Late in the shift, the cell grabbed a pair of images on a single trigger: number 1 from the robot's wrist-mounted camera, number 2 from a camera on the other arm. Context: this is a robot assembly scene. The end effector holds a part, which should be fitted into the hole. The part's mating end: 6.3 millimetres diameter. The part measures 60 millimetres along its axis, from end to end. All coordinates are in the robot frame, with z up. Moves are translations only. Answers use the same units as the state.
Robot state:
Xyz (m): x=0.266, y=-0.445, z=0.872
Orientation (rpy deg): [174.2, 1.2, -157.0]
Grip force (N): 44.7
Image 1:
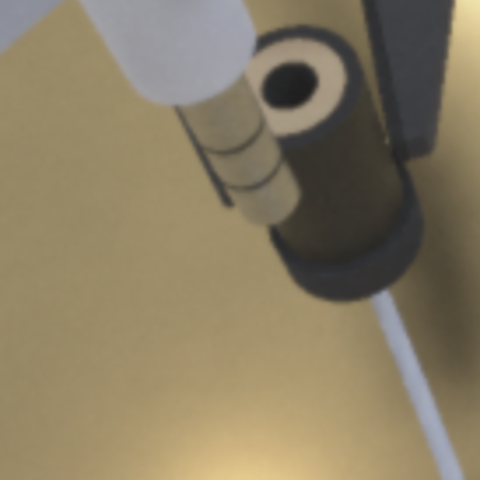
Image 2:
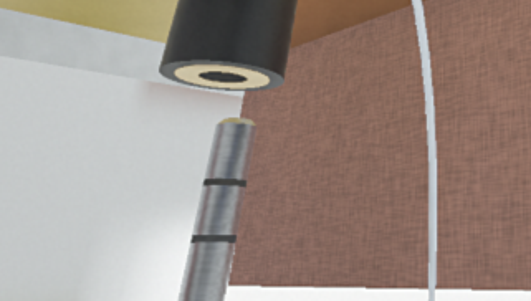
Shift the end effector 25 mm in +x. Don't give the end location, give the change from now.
x=0.025, y=0.000, z=0.000
